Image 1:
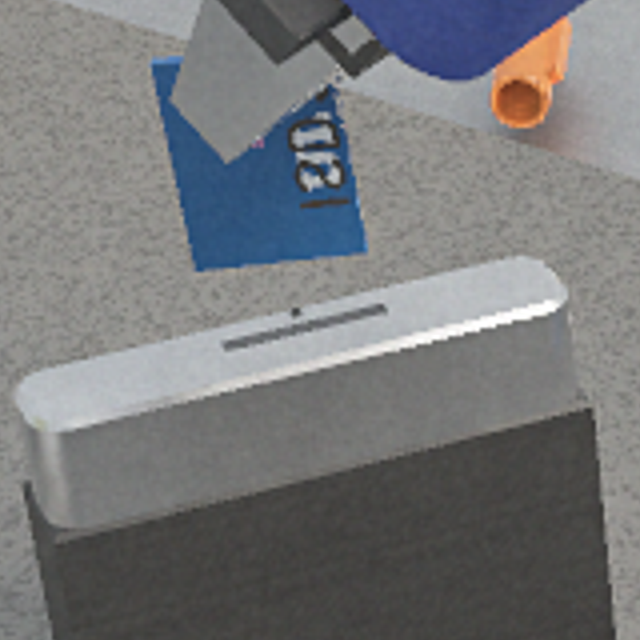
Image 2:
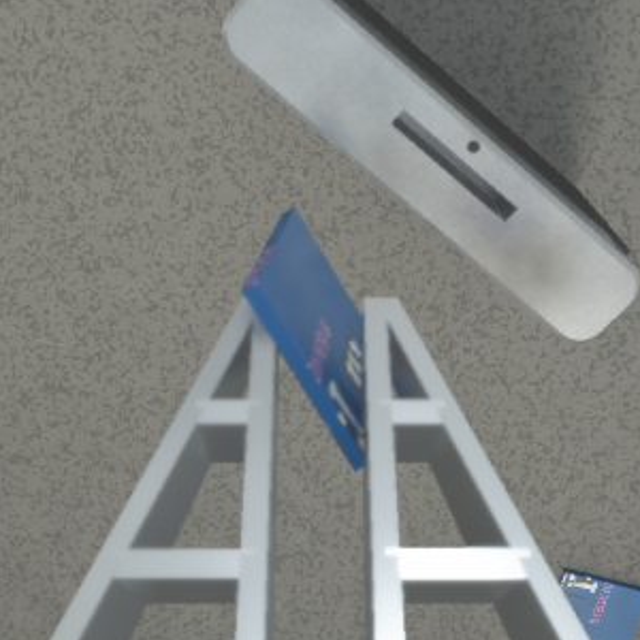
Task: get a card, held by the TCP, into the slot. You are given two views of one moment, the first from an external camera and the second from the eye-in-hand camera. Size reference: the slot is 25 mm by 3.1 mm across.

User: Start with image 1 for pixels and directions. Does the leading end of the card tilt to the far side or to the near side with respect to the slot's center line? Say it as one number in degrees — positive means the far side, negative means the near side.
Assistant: 0.7

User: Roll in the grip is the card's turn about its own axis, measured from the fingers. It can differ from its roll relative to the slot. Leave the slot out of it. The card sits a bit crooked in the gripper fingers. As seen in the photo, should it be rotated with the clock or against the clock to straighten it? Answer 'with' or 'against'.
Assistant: with

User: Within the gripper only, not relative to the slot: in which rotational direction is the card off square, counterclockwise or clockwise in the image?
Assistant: Counterclockwise

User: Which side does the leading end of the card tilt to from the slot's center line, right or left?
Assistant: right

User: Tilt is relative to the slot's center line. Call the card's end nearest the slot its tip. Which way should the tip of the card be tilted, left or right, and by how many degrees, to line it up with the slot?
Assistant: Left, 2.5 degrees

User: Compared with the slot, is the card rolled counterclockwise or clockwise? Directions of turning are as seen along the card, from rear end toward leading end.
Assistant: clockwise

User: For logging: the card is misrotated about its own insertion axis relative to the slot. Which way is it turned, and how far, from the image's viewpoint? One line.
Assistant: clockwise 19.0 degrees

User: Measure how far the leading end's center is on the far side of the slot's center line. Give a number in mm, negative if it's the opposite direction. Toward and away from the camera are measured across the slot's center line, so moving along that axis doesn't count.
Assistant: -22

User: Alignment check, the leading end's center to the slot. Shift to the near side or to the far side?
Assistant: far side
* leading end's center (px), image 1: (281, 260)
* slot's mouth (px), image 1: (305, 327)
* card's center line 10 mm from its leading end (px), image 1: (269, 196)
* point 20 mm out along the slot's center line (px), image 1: (287, 206)
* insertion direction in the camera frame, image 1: [0.02, 0.78, 0.62]
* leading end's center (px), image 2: (332, 281)
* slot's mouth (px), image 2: (454, 166)
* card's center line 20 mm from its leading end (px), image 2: (318, 335)
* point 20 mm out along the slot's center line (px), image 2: (467, 199)
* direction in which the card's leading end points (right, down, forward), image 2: [0.10, -0.25, 0.96]
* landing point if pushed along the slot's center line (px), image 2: (338, 231)
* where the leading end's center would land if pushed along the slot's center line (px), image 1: (303, 404)
